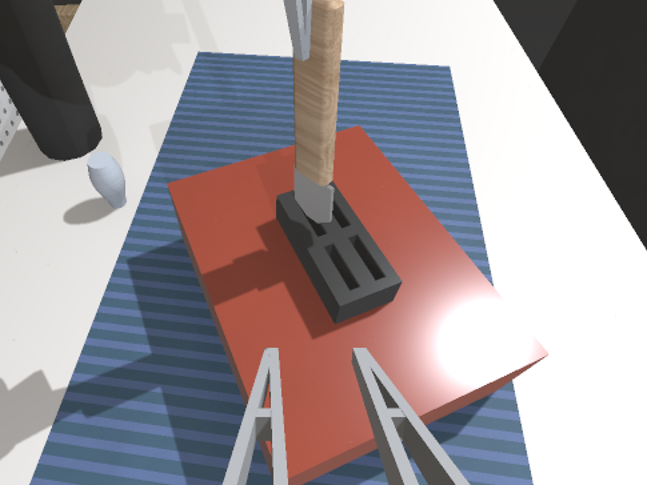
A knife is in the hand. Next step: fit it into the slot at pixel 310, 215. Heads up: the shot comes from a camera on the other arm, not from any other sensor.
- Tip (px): (312, 218)
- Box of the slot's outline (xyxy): [295, 196, 326, 236]
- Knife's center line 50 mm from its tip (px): (314, 150)
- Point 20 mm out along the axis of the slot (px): (313, 193)
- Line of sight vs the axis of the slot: 38 deg
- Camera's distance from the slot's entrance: 26.0 cm
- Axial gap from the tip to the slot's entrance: 6.1 mm
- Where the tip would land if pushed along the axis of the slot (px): (311, 225)
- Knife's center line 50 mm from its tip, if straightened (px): (320, 154)
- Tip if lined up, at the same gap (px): (311, 209)
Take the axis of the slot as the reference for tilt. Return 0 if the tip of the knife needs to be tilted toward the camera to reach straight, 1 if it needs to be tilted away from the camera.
1
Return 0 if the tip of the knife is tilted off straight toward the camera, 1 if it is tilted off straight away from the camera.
0
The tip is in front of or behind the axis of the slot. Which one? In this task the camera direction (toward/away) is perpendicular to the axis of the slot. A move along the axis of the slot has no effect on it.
In front
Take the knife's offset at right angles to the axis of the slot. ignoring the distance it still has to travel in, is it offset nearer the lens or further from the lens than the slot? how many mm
nearer the lens, 6.8 mm
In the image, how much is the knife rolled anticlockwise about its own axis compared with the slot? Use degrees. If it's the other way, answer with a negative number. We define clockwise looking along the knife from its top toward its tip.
20
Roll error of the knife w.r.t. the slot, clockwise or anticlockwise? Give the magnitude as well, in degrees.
Anticlockwise, 20 deg
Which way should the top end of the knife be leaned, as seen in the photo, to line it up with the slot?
Right
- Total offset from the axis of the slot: 6.9 mm
